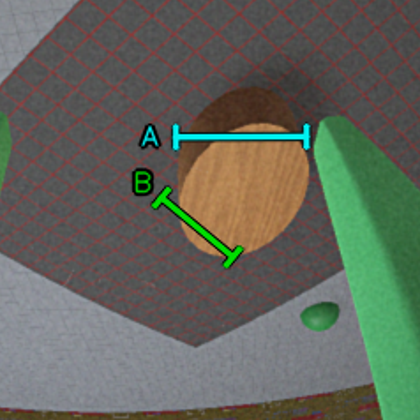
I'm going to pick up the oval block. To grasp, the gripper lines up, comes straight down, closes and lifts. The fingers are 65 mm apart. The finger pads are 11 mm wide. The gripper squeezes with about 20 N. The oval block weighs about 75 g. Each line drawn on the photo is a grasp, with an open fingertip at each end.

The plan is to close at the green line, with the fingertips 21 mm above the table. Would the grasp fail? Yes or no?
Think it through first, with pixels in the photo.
Open fingertips: [161, 197] and [233, 257]
Way in: clear.
The fingers overlap it by 7 mm from their tips.
They meet a corner or a slope.
That's too steep for friction to hold.
Answer: Yes
